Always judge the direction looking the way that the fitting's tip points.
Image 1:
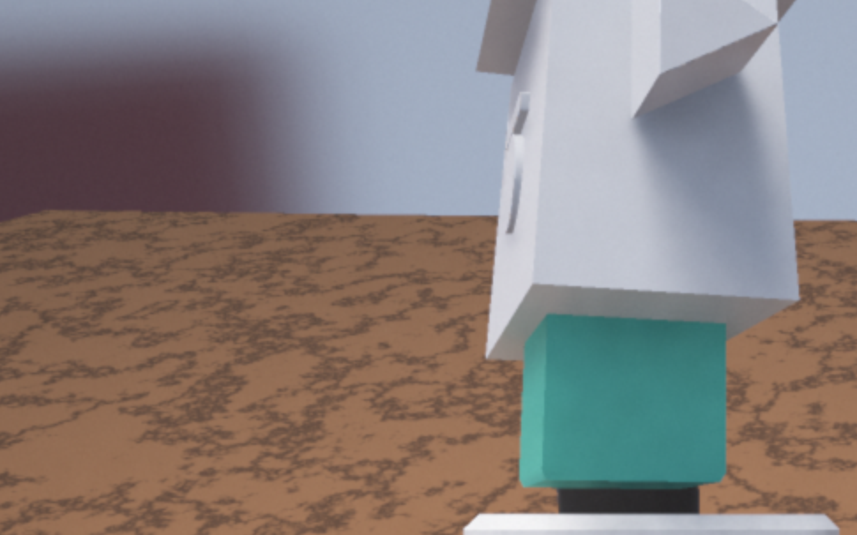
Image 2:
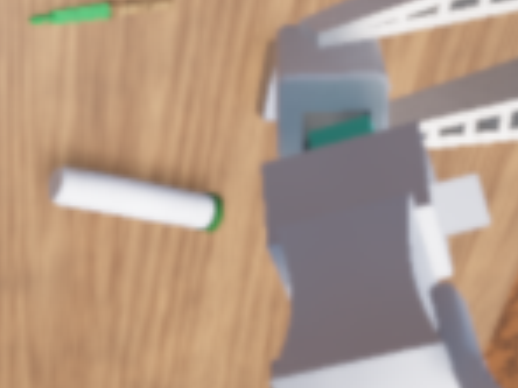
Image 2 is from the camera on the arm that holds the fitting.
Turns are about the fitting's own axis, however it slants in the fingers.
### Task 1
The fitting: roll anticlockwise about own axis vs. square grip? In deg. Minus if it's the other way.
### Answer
-15
